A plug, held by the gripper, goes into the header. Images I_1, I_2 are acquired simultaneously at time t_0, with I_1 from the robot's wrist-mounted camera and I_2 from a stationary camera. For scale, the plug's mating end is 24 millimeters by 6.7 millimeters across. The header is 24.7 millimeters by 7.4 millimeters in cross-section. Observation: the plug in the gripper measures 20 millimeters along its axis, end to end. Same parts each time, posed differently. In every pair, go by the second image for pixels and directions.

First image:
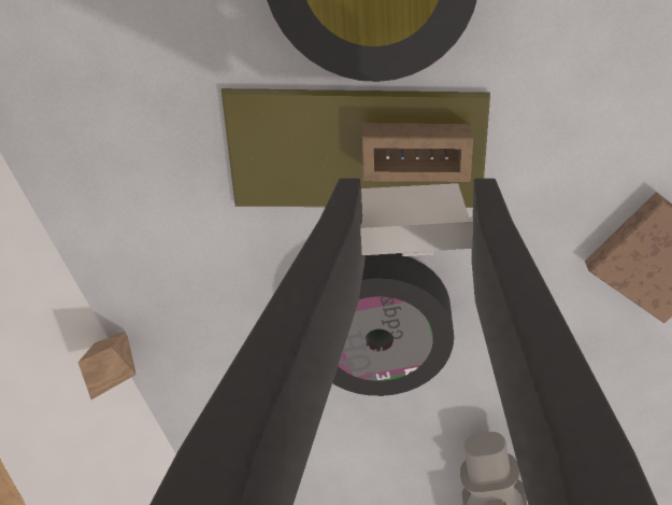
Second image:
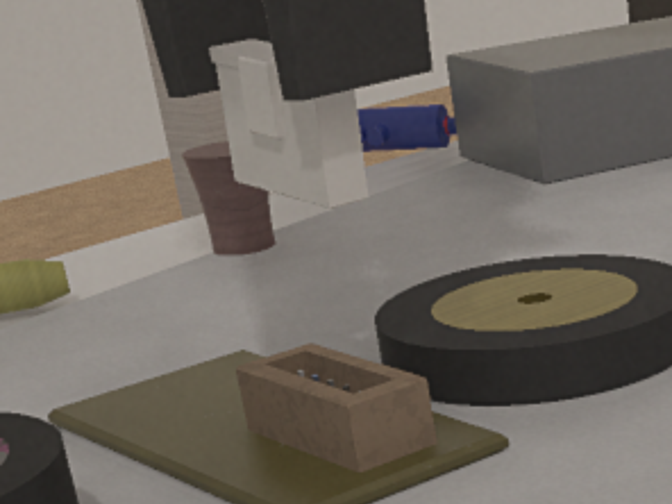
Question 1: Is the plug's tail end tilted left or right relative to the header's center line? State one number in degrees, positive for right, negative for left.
2
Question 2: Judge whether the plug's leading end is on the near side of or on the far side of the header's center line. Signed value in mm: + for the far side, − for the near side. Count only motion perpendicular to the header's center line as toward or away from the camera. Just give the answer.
3.6
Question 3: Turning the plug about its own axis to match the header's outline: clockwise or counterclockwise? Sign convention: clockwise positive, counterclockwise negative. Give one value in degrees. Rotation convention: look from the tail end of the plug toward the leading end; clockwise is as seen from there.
2
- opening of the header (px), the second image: (328,371)

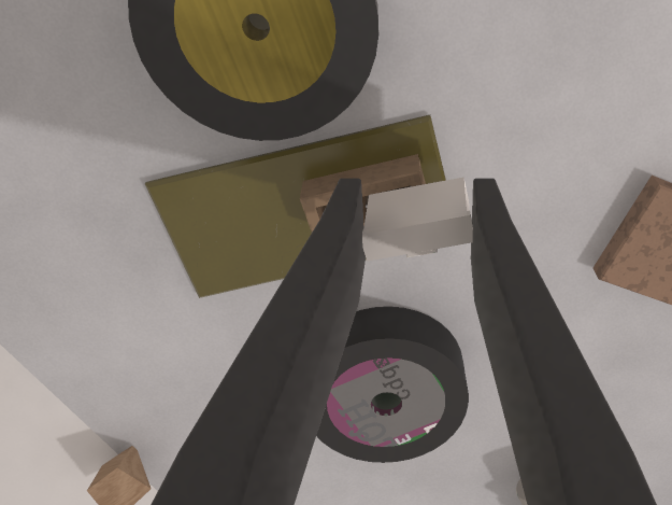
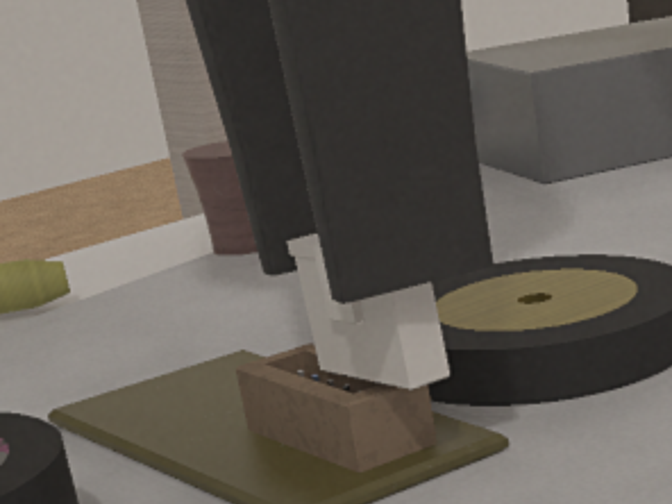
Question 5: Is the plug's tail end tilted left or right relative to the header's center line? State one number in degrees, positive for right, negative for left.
-2
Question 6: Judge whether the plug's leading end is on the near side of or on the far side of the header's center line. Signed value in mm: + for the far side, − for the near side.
-11.3
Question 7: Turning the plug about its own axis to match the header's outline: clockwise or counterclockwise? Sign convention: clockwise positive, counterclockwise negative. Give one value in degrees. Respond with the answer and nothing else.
-1
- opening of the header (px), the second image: (328,371)

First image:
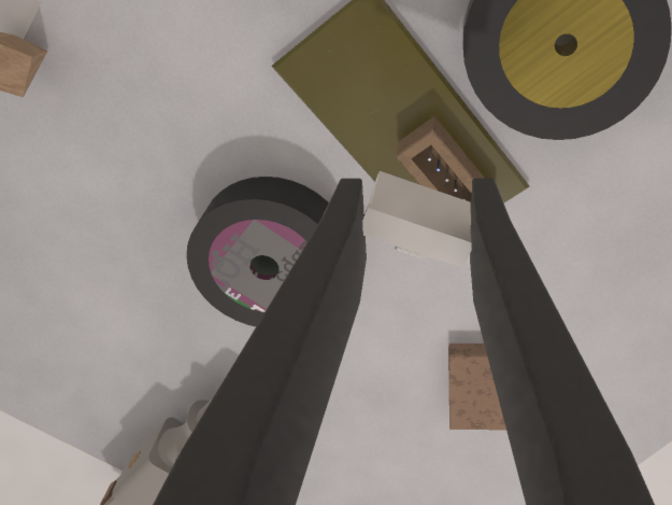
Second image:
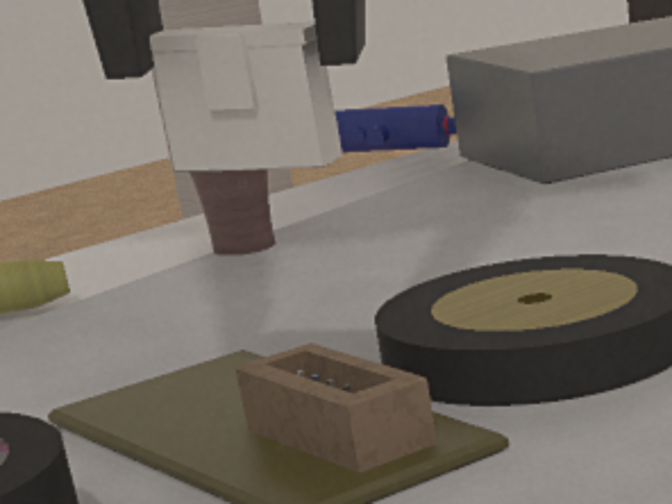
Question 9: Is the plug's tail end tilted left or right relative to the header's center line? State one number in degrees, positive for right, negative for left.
0
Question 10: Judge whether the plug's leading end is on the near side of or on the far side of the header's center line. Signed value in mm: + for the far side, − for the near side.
11.7
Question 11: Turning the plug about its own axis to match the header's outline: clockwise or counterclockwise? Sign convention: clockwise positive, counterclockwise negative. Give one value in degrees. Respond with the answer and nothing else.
32
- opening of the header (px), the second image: (328,371)

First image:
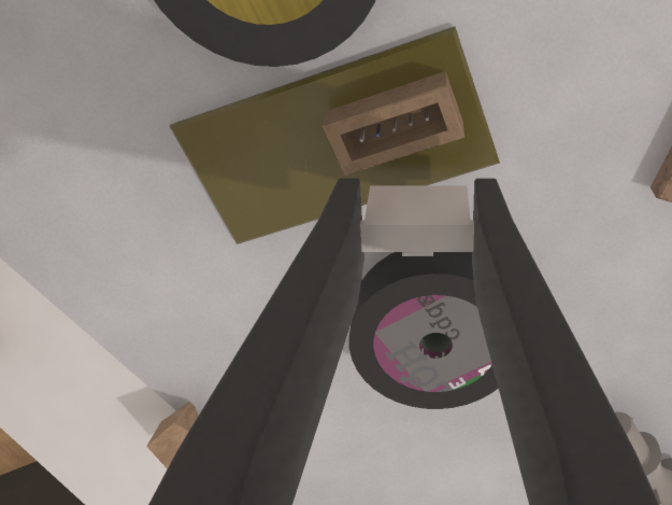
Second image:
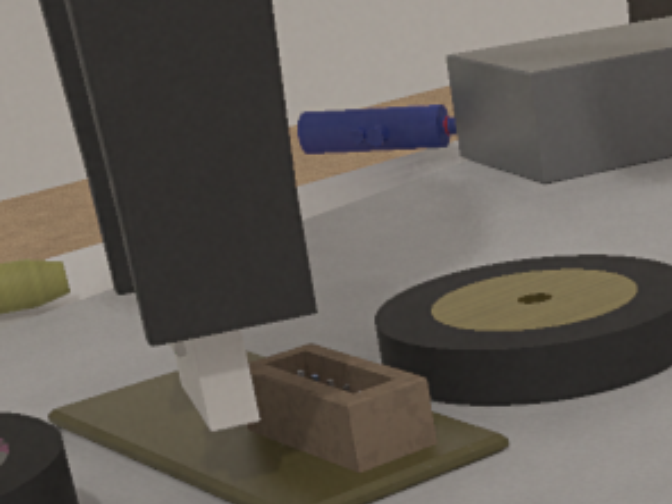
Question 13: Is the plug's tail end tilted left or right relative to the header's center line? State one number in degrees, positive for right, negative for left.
0
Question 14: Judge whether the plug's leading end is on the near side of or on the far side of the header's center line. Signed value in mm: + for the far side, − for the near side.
-8.4
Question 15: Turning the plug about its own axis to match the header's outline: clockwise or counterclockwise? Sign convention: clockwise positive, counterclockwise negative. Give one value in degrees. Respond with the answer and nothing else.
-19
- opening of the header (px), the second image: (328,371)

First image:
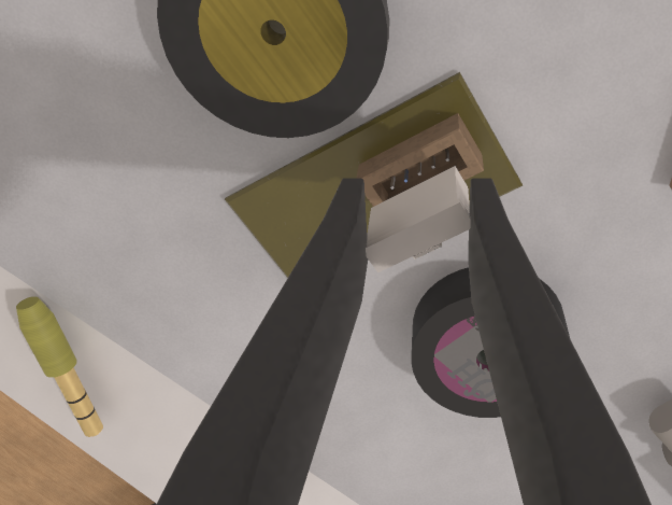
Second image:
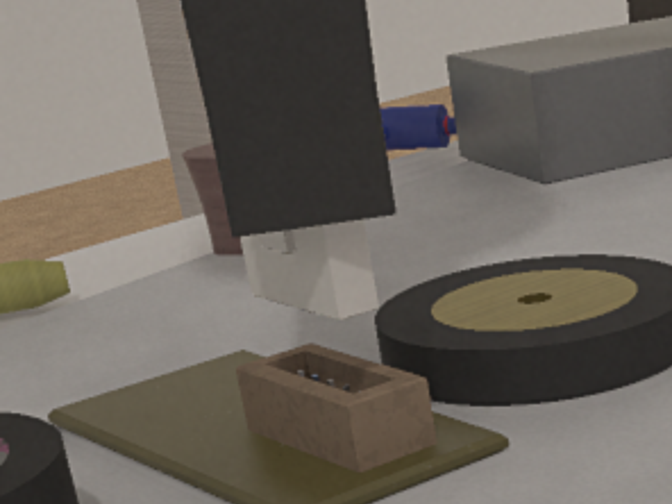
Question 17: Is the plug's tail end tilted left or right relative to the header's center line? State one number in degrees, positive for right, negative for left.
0
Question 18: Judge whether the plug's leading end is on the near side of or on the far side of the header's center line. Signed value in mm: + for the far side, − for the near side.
-0.1
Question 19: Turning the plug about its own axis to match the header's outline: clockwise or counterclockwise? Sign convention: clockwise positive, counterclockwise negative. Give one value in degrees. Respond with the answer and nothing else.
0
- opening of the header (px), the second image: (328,371)

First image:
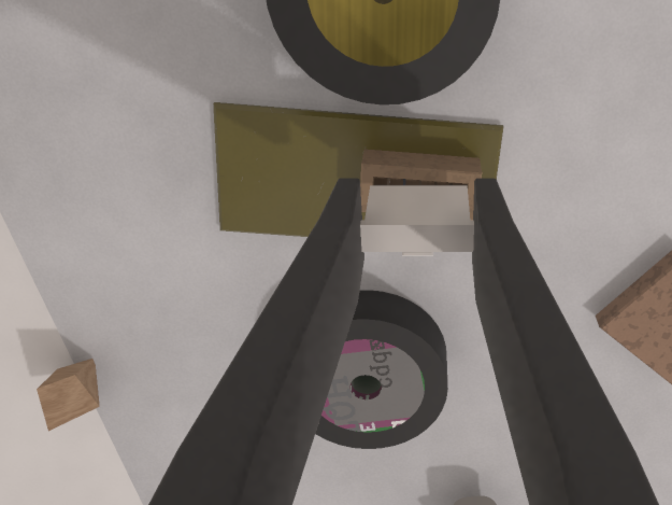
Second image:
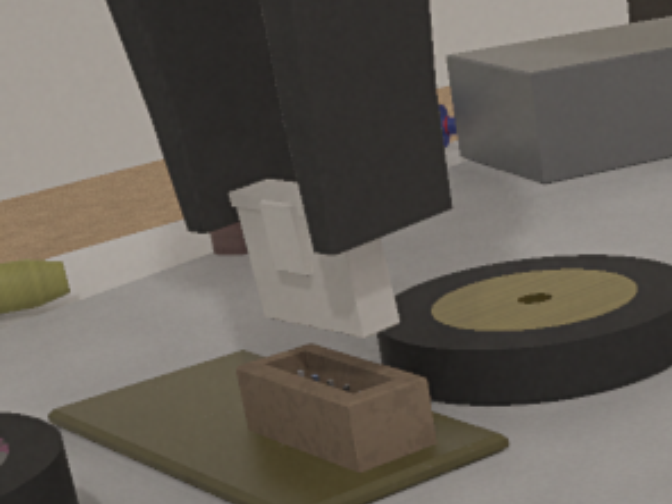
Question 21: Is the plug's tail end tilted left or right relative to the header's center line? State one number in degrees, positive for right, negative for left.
-3
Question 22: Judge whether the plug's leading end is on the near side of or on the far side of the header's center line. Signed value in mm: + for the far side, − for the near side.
1.4
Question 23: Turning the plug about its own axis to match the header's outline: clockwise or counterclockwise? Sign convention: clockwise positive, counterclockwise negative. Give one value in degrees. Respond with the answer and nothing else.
5
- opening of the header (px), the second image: (328,371)
